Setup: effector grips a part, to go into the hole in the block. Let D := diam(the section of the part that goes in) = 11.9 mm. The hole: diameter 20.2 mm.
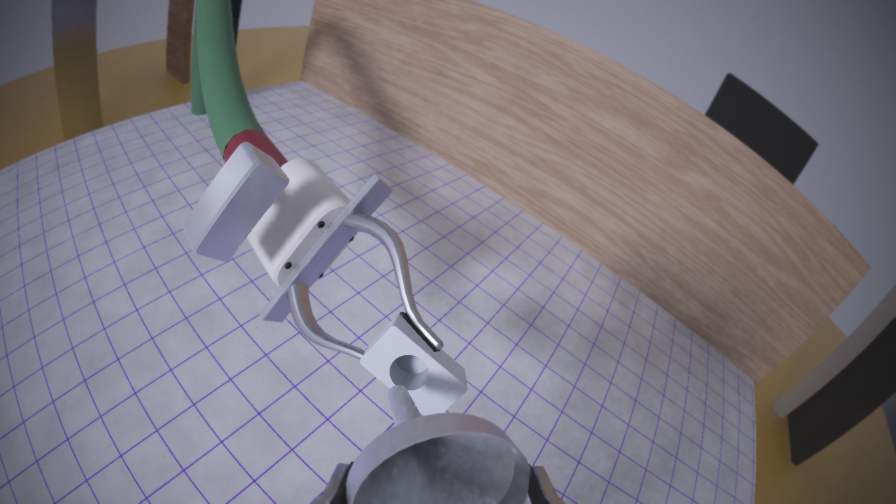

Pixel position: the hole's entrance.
(408, 373)
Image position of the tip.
(397, 394)
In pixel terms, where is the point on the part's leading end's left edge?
(387, 393)
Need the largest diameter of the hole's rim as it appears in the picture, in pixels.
39 px
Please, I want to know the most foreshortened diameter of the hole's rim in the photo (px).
35 px
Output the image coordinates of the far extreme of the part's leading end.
(395, 403)
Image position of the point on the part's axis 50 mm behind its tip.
(424, 459)
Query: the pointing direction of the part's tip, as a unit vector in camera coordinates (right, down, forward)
[-0.29, -0.11, 0.95]
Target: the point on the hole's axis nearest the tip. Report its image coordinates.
(404, 394)
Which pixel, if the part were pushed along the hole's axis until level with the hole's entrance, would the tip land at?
(403, 373)
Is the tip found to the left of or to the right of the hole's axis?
Left
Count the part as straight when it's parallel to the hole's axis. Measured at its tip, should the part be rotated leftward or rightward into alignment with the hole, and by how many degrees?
Rightward, 16.1°
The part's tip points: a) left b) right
a
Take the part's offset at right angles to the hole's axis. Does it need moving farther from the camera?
No.
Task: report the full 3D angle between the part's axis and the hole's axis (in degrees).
16.4°
